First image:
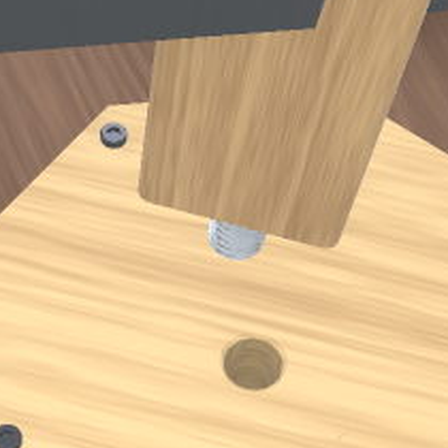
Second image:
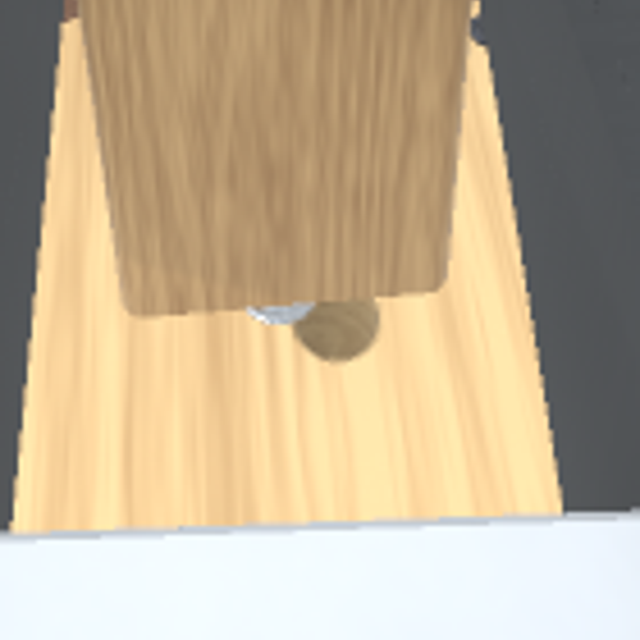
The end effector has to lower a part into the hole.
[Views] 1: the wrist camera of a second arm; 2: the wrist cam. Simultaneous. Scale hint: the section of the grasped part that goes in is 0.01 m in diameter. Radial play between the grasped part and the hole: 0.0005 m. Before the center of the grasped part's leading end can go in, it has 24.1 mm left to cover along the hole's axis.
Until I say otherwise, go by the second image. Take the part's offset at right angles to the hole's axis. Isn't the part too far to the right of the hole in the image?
No
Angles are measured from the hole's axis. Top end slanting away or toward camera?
away
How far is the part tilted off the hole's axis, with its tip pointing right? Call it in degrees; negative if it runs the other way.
0
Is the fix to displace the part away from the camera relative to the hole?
Yes
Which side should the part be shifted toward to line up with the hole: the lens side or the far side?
the far side
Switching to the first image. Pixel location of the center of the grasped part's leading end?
(235,237)
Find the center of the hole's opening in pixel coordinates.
(253,361)
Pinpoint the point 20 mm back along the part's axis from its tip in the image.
(255,158)
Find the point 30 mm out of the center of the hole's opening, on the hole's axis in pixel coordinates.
(278,264)
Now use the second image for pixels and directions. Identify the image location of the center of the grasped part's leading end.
(278,283)
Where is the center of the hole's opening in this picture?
(336,312)
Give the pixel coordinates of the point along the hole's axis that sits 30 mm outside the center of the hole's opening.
(337,179)
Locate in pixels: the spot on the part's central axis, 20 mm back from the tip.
(274,176)
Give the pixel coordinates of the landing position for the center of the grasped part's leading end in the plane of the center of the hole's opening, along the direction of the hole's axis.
(282,386)
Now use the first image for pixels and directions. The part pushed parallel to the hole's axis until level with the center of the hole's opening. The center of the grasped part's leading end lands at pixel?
(220,316)
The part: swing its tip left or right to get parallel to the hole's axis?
Right
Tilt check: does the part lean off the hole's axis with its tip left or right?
Left
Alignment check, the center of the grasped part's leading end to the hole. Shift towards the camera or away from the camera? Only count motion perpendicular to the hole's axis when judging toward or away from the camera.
Towards
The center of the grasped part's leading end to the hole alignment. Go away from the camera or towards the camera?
Towards
